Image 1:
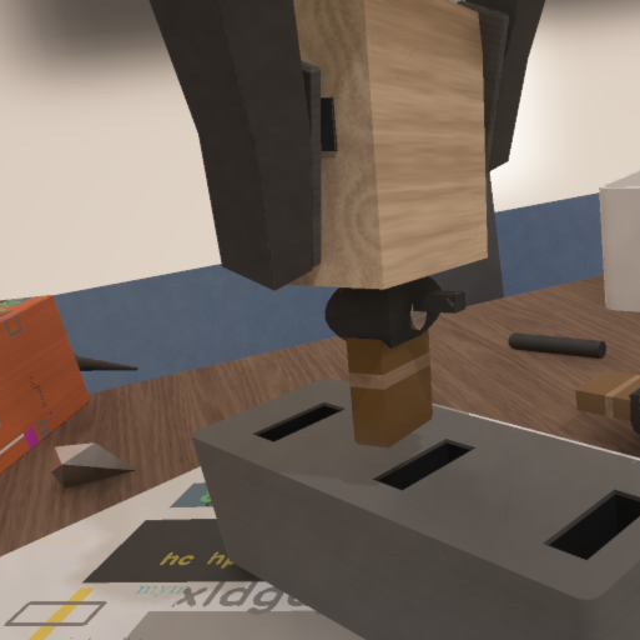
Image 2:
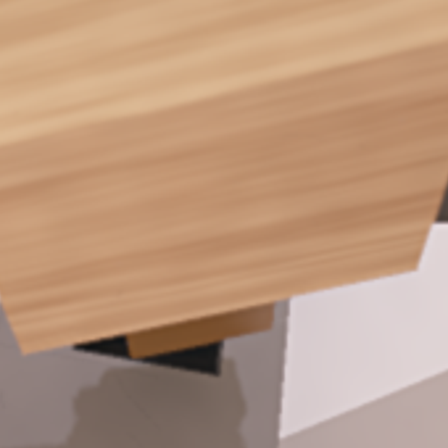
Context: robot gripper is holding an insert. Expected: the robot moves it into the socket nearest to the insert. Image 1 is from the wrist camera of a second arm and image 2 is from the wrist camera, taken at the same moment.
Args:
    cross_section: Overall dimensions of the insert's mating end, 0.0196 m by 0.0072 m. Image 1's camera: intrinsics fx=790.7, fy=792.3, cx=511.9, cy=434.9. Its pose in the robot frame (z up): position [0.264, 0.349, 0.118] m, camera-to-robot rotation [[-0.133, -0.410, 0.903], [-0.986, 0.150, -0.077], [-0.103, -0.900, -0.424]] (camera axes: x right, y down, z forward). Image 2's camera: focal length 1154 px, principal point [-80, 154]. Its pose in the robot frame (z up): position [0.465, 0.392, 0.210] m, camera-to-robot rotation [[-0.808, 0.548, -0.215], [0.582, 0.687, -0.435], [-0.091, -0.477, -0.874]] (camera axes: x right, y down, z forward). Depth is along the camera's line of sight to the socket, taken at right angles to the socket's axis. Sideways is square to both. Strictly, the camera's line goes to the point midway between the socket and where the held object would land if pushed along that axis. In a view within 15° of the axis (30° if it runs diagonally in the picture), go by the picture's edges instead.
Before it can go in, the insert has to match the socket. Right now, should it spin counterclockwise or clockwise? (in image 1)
clockwise

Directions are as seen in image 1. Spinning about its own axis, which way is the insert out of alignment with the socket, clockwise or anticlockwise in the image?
It's out anticlockwise.

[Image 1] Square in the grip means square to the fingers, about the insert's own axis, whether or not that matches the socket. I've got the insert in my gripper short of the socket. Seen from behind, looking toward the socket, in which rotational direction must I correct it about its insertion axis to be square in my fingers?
Clockwise

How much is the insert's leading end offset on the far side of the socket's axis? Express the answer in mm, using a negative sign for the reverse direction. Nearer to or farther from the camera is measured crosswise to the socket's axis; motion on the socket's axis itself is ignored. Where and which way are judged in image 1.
-3

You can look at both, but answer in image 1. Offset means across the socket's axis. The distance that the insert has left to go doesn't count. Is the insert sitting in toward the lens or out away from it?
in

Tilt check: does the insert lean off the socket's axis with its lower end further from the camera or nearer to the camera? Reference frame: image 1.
Nearer

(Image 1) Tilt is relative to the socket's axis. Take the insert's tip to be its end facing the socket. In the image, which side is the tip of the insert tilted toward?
Left

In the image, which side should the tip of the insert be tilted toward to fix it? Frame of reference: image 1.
Right
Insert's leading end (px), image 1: [395, 431]
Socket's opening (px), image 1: [425, 463]
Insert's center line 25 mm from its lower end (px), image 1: [387, 308]
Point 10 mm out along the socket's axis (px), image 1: [418, 420]
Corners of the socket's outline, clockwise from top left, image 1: [376, 478], [446, 440], [472, 448], [402, 488]
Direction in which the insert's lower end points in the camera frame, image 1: [0.02, 0.94, 0.33]
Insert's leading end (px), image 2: [195, 321]
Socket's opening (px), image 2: [149, 333]
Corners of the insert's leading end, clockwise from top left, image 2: [124, 313], [254, 285], [268, 330], [135, 358]
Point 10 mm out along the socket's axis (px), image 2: [155, 309]
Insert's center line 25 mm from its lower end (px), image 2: [190, 246]
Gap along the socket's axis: 10 mm
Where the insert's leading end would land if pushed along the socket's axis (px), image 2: [187, 344]
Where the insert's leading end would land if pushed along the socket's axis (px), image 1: [403, 473]

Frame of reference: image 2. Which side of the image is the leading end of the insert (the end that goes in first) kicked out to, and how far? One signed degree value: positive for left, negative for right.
-8°

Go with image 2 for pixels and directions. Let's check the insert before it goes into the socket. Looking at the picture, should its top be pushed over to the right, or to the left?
Right
